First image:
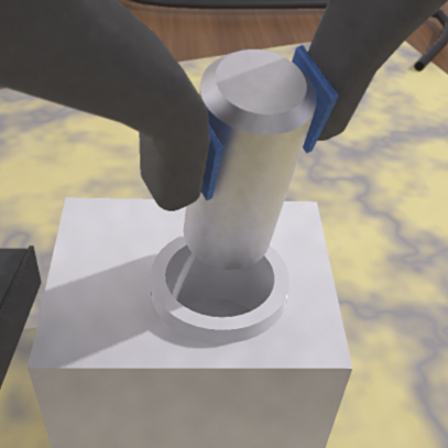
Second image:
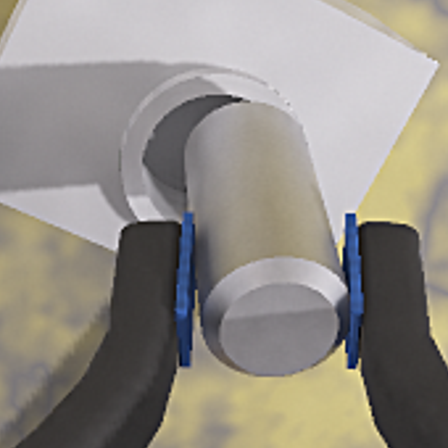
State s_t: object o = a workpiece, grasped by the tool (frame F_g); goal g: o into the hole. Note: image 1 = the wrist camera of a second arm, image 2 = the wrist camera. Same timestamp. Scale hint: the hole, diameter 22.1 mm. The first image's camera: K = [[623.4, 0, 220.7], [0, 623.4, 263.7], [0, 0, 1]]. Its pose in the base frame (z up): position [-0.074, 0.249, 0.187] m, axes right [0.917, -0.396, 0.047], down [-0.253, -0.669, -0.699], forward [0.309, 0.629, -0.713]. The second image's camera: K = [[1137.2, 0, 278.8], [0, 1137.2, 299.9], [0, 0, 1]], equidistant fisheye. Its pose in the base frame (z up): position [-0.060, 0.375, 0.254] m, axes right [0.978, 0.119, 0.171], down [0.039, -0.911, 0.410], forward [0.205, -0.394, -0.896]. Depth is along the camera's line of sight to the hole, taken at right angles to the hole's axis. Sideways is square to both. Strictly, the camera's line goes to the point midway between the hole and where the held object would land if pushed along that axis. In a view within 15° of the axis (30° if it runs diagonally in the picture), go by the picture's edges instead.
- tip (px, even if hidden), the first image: [226, 237]
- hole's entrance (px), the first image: [220, 275]
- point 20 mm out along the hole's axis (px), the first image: [225, 198]
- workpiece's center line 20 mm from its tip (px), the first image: [240, 173]
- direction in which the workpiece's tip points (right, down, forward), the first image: [-0.12, 0.52, 0.84]
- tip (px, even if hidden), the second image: [244, 149]
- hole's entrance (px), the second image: [216, 166]
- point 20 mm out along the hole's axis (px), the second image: [234, 212]
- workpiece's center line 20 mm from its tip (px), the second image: [259, 227]
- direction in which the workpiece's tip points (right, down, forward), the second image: [-0.12, -0.61, 0.79]
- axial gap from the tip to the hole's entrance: 5 mm
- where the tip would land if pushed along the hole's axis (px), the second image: [239, 138]
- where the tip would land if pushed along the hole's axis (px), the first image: [224, 256]
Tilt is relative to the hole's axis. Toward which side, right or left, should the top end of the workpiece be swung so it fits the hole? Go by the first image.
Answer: left
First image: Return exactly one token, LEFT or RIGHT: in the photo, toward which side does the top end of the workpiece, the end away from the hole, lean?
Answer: RIGHT
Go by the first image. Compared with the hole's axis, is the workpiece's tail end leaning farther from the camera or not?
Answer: no
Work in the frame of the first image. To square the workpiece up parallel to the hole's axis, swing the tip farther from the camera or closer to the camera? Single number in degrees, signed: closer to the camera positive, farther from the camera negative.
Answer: +12
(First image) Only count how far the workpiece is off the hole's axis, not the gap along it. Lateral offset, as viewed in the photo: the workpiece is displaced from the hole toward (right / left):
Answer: Right
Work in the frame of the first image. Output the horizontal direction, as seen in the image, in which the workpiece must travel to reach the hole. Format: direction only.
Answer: left
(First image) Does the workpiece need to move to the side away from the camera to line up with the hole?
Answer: No
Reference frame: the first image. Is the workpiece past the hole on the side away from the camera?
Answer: Yes
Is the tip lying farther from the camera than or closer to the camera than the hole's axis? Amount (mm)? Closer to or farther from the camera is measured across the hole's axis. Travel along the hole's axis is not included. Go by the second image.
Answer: 2 mm closer
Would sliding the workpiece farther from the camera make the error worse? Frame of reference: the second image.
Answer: No
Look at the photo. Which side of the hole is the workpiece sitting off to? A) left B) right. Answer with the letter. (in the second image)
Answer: B
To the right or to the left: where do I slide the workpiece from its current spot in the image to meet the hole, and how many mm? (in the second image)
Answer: To the left, 5 mm
